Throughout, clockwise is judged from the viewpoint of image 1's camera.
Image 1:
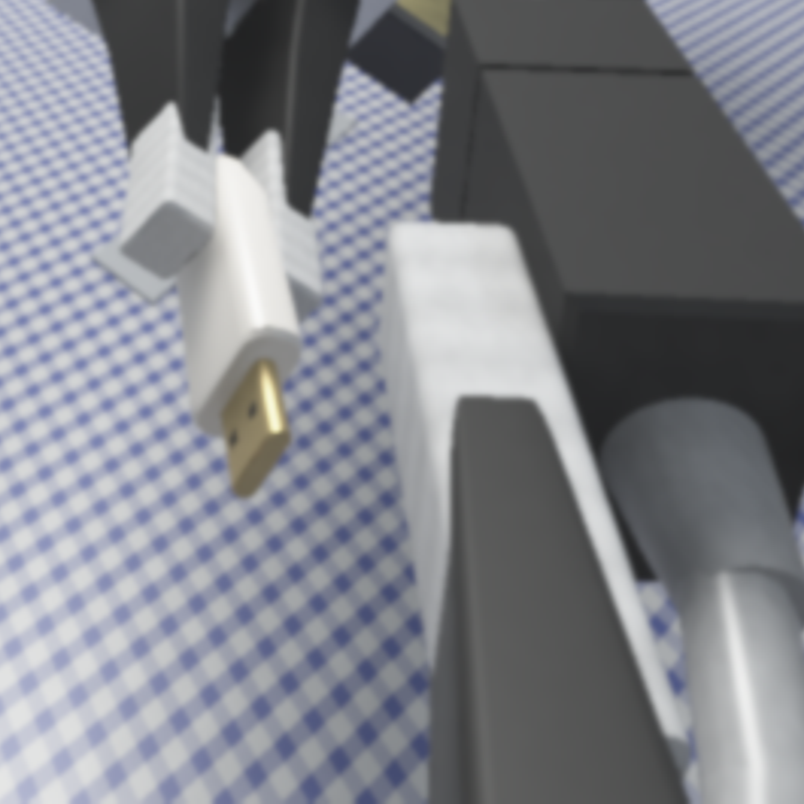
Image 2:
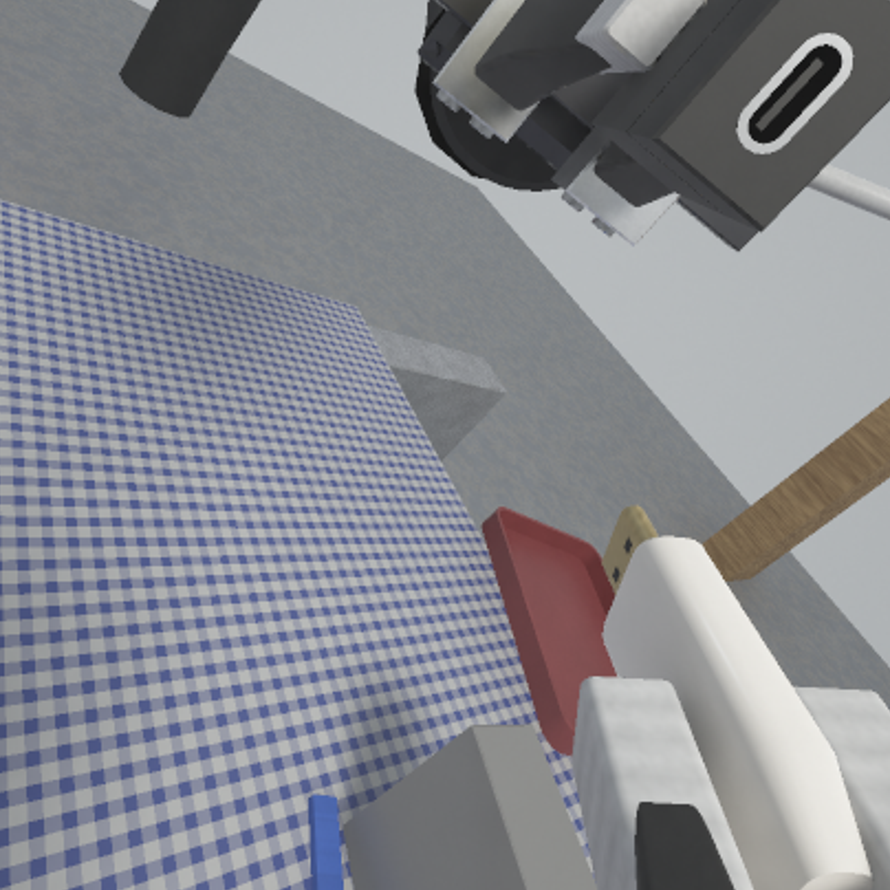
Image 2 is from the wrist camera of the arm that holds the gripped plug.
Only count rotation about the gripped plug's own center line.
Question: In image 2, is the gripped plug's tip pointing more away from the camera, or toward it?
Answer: Away
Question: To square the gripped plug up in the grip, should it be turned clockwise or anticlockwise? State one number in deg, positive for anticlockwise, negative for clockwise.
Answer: -10
